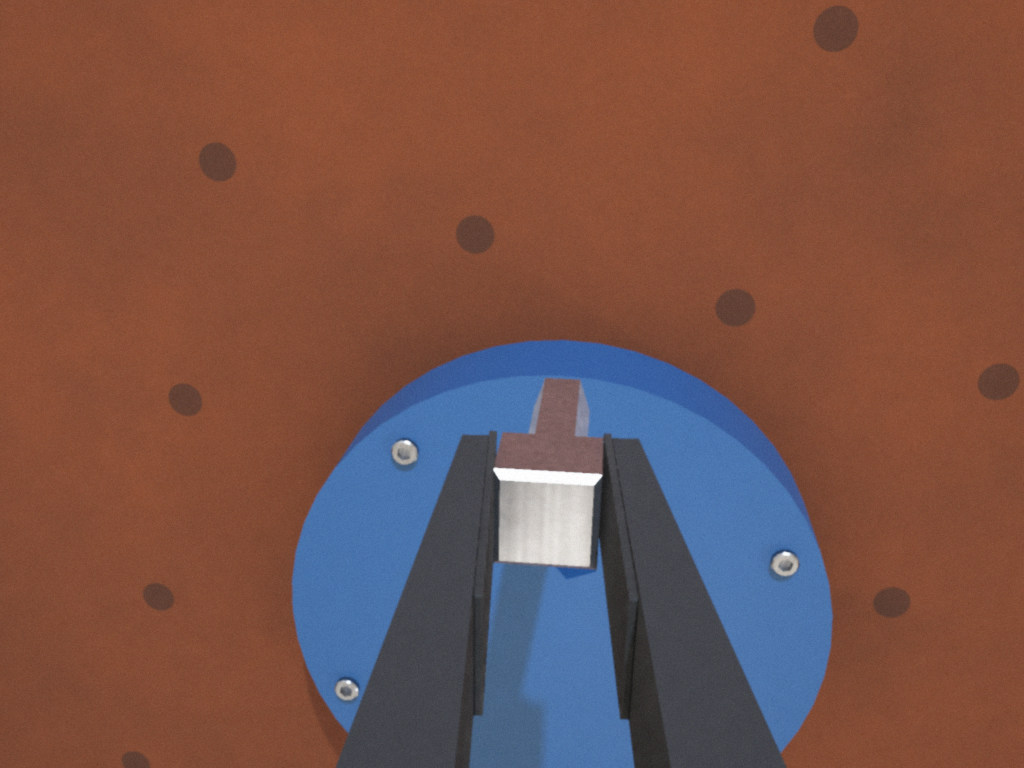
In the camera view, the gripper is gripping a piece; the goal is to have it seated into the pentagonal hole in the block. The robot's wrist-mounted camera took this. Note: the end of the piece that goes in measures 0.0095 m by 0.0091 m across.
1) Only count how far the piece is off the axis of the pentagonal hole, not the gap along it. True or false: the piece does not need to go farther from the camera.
False
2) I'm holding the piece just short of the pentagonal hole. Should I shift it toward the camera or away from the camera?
I should shift it away from the camera.
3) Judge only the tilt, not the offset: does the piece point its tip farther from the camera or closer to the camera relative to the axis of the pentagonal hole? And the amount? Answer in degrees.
0°
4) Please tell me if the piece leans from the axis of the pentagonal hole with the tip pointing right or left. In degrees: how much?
Left, 1°
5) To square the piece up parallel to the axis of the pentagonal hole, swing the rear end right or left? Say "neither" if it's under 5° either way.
neither
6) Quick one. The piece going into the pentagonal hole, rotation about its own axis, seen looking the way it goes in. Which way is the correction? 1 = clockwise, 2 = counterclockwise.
1
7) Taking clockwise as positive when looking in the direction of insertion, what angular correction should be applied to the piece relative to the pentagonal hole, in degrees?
14°
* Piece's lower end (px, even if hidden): (562, 399)
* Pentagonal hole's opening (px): (574, 557)
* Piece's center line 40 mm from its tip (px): (546, 512)
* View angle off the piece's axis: 22°
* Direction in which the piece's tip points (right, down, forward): [0.10, -0.36, 0.93]
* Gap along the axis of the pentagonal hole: 33.1 mm
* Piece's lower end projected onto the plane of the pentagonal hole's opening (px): (574, 339)
